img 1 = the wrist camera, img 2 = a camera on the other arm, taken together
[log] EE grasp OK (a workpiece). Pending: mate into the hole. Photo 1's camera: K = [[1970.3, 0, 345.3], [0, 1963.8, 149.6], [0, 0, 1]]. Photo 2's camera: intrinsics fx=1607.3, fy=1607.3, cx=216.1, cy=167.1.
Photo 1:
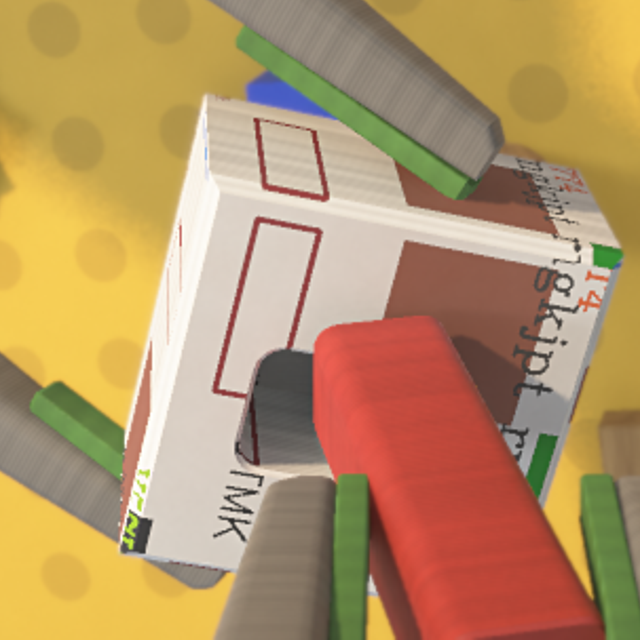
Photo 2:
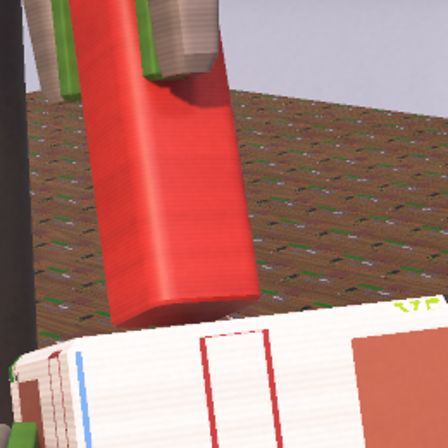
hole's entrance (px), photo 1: (315, 419)
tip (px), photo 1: (379, 377)
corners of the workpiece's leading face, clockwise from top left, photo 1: (312, 324), (445, 311), (443, 428), (313, 443)
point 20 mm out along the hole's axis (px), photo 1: (334, 553)
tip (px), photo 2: (186, 314)
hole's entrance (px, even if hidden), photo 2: (260, 320)
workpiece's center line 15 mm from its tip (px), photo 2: (162, 145)
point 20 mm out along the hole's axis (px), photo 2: (230, 86)
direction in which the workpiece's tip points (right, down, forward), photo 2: [0.15, 0.96, -0.25]
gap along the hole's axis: 1 mm
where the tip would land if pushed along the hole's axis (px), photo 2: (188, 330)
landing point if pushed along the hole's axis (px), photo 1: (377, 369)
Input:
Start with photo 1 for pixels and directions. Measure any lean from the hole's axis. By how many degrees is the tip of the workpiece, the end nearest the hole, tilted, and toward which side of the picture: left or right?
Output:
7° to the left
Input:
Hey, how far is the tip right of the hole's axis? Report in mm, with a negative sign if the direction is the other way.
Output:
+6
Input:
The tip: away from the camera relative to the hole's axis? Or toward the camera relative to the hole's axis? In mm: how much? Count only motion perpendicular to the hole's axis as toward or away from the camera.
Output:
3 mm toward
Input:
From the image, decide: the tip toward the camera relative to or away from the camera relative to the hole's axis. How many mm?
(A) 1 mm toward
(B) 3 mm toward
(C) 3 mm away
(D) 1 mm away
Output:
B
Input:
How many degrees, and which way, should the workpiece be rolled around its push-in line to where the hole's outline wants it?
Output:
15° clockwise.
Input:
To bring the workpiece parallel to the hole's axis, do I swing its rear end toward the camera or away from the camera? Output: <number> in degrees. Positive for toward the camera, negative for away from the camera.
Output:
+3
